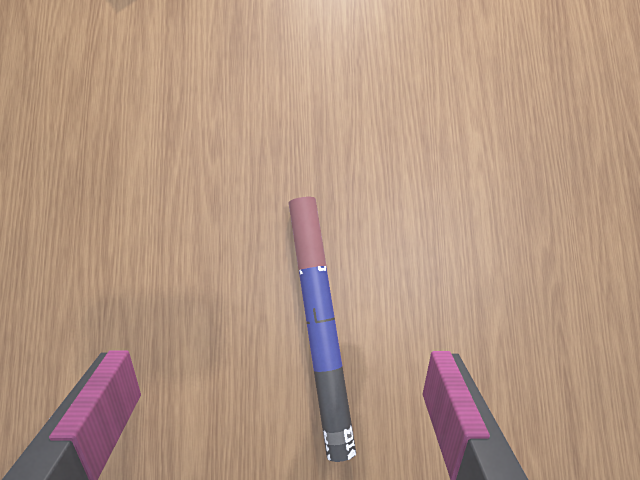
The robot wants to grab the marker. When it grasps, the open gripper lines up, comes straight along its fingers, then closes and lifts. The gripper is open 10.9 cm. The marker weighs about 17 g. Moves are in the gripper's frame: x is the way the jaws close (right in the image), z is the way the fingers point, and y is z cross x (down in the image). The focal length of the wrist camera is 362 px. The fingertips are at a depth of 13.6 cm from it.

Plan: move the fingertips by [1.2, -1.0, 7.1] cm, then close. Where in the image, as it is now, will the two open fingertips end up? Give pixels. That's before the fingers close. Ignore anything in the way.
[212, 256] and [414, 258]

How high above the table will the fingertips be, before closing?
2.0 cm

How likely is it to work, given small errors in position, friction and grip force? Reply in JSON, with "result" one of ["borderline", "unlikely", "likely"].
{"result": "unlikely"}
